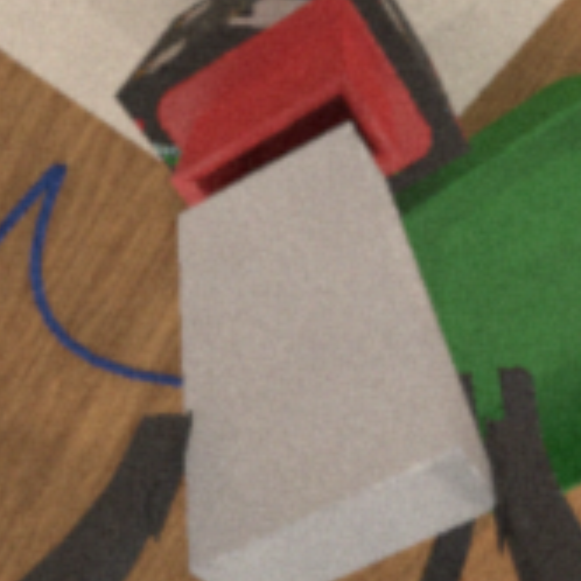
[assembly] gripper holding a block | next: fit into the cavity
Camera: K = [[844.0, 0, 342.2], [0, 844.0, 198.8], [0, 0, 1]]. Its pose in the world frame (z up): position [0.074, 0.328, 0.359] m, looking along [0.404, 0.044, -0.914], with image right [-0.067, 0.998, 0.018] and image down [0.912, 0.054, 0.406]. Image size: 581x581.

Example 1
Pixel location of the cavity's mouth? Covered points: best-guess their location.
[285, 170]

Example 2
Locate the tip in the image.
[281, 194]

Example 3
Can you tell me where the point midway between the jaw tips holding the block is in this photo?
[337, 429]

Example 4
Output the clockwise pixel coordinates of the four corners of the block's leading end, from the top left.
[181, 214], [347, 123], [380, 175], [221, 259]

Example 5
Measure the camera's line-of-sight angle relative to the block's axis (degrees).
37 degrees

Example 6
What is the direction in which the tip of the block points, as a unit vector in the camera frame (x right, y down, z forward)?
[-0.17, -0.60, 0.78]

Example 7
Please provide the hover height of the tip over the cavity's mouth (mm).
25.5 mm

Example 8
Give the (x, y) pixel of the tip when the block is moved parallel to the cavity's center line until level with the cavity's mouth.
[286, 152]

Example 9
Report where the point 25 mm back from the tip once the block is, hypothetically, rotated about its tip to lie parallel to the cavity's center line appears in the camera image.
[275, 247]

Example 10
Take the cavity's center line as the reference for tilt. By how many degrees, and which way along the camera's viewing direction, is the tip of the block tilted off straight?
12° toward the camera

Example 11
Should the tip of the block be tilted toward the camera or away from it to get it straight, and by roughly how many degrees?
Away from the camera, 12°

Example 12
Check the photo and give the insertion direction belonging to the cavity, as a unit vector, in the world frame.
[0.00, 0.00, -1.00]

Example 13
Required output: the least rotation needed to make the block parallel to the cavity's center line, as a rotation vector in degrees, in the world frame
[10, -12, 0]

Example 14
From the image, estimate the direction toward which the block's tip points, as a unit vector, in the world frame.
[-0.21, -0.17, -0.96]

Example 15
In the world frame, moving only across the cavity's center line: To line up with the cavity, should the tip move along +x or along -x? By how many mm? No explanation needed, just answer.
+x, 4.7 mm

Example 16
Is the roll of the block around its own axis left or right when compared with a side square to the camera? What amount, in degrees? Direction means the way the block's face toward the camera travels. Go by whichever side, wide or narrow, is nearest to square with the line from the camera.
left, 21 degrees

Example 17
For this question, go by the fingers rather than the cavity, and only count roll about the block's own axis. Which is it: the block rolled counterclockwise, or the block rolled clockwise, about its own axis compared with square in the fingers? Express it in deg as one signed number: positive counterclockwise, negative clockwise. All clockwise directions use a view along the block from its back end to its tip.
25

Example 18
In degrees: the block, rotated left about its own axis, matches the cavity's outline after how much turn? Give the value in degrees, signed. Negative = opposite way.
3

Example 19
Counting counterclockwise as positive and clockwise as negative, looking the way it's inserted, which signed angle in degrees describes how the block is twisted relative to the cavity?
-3°

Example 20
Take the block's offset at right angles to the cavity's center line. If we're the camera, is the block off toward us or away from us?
toward us

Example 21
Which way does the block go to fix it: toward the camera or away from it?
Away from the camera, 4.7 mm.

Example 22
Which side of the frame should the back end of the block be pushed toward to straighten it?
Left

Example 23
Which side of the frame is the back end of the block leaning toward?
Right
